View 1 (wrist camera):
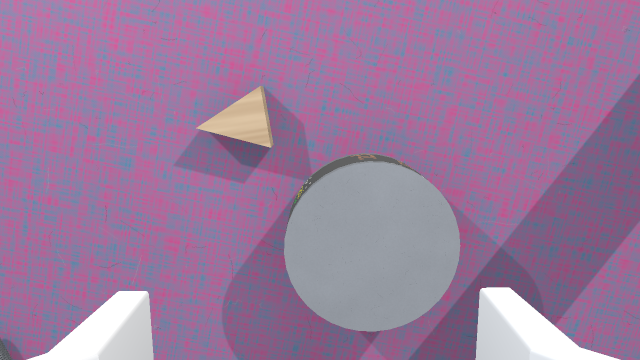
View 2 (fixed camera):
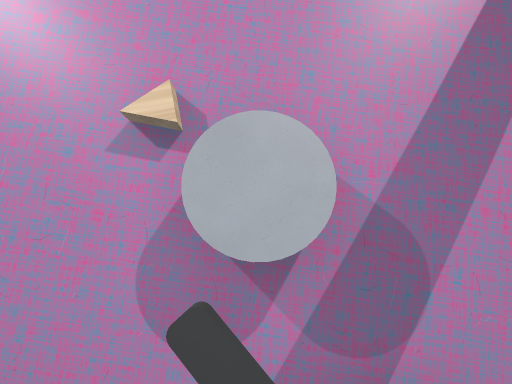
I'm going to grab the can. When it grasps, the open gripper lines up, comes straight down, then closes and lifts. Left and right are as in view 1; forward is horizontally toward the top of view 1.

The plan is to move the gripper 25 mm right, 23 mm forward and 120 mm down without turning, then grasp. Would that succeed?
No.

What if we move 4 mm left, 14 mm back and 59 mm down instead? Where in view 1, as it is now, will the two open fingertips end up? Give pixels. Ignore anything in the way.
(196, 290) and (408, 288)

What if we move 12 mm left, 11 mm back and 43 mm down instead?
(161, 302) and (395, 299)
